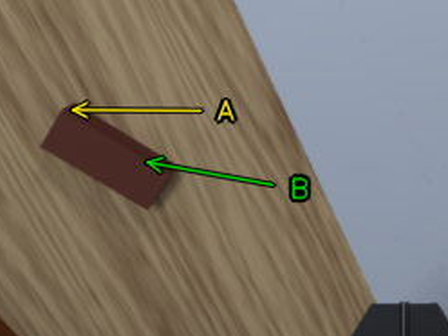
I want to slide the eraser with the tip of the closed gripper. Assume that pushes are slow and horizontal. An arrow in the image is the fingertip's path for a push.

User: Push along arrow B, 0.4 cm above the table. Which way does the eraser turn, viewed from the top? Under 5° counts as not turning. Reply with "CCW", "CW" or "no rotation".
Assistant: no rotation
